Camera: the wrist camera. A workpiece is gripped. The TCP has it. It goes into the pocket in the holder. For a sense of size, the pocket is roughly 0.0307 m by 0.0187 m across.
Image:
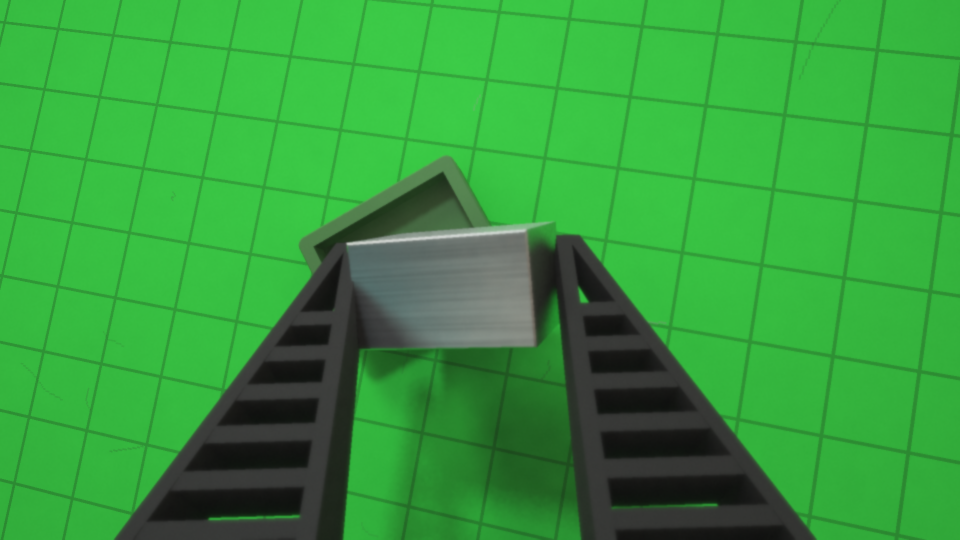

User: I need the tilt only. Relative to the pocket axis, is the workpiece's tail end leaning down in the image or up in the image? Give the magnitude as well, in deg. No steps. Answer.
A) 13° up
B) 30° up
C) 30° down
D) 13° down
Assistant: D
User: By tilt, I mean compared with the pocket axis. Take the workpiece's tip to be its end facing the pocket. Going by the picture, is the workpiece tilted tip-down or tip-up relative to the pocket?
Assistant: tip-up
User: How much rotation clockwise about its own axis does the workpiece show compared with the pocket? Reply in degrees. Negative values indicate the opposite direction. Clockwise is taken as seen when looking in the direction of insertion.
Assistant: +26
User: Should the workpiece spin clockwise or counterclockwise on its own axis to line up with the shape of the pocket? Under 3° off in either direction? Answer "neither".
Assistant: counterclockwise
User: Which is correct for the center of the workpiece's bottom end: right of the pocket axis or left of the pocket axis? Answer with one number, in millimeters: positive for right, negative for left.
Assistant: +17.8
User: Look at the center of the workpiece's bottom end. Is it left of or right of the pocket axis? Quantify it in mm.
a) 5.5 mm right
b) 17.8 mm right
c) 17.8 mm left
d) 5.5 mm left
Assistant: b
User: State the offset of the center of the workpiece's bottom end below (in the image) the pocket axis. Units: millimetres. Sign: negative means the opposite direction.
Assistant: +6.0
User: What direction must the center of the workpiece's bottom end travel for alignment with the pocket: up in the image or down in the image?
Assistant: up
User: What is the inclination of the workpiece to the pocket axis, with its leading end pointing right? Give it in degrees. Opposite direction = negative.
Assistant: +10
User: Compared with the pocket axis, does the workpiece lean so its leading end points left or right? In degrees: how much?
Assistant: 10° right
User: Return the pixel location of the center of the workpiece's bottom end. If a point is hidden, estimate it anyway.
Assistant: (481, 274)
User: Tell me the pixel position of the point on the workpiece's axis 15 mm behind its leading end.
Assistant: (452, 287)
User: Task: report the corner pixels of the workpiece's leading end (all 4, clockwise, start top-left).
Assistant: (403, 233), (556, 221), (563, 318), (413, 322)
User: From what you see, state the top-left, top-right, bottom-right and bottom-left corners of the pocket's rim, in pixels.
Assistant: (313, 246), (443, 171), (487, 251), (353, 327)
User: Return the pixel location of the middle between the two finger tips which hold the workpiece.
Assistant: (458, 251)
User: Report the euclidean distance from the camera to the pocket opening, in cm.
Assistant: 12.7 cm
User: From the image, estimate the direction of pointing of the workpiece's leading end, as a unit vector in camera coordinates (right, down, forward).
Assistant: [0.31, -0.13, 0.94]
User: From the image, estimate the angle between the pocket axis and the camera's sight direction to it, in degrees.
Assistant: 17
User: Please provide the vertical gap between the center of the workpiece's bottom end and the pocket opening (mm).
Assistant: 7.3
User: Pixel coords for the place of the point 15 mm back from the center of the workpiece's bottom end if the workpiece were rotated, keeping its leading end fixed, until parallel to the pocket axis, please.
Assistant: (467, 266)
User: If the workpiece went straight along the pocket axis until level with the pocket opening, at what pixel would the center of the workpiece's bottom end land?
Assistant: (486, 277)
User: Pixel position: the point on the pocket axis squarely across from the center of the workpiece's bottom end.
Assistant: (387, 244)
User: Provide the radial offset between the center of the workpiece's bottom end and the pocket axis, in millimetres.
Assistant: 18.8
